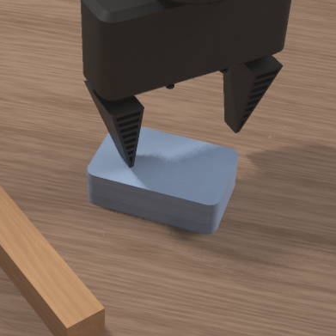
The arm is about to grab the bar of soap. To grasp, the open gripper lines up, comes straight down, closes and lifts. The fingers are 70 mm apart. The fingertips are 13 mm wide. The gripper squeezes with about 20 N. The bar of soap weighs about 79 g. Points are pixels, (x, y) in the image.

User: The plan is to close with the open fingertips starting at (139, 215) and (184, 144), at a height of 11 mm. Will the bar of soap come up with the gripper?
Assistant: Yes
